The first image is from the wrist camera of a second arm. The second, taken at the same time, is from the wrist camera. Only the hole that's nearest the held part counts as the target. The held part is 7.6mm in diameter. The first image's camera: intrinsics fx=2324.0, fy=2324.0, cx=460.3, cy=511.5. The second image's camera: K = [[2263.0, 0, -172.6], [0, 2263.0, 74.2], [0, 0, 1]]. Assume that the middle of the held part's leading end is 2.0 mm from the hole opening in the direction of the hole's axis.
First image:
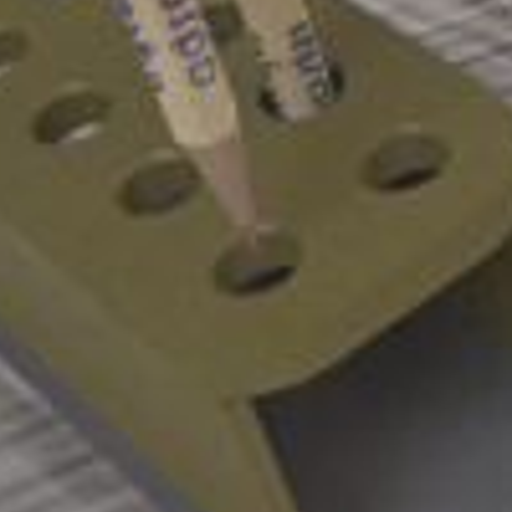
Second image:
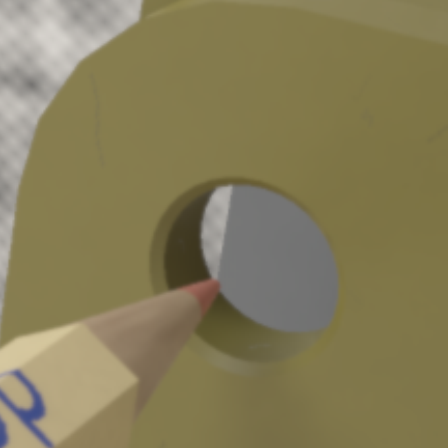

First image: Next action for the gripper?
It's lined up and straight, so slide it straight in.
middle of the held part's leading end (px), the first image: (256, 249)
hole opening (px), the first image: (256, 259)
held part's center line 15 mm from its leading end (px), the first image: (214, 144)
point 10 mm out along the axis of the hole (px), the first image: (228, 191)
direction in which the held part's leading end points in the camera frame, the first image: [0.23, 0.65, 0.72]
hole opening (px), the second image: (245, 277)
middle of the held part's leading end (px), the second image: (214, 285)
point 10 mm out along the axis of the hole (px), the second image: (171, 334)
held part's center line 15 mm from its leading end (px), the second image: (95, 375)
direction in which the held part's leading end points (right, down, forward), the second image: [0.53, -0.22, 0.82]
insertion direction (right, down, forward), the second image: [0.53, -0.22, 0.82]
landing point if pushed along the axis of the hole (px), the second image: (228, 275)
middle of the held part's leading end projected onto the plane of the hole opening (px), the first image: (262, 262)
